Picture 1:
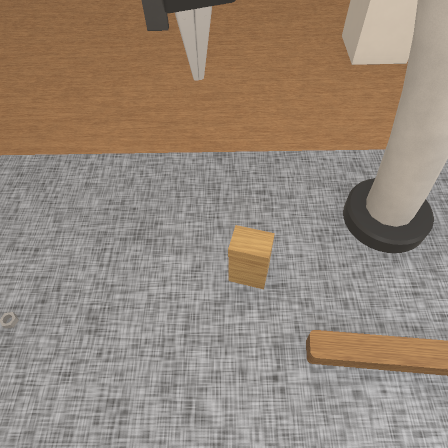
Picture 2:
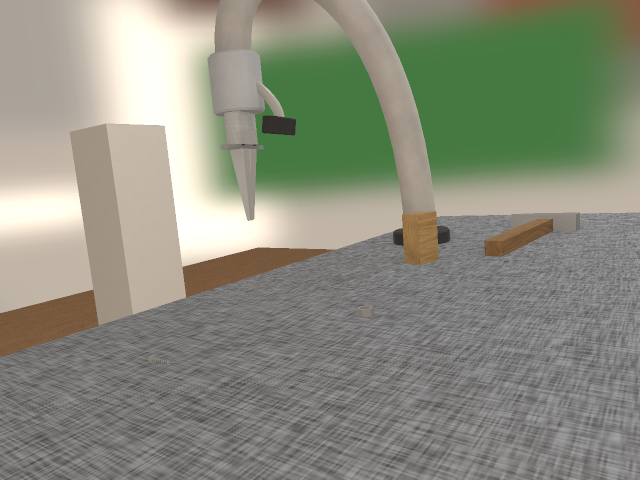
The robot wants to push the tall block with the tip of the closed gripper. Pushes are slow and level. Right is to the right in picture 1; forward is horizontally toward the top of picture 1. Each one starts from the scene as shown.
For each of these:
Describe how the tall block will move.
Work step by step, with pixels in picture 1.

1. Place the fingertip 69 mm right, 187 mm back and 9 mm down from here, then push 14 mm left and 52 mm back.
Center of mass: (250, 258)
Path: (262, 200) to (249, 247)
The push is 54 mm up, and the edge of the base is 13 mm past the center of mass.
Tipping takes table friction over about 0.2, and most tables have more.
Answer: It starts to tip over.

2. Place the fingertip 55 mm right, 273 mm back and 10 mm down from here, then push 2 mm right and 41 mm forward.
Center of mass: (250, 258)
Path: (251, 281) to (251, 239)
The push is 54 mm up, and the edge of the base is 14 mm past the center of mass.
Tipping takes table friction over about 0.3, and most tables have more.
Answer: It starts to tip over.
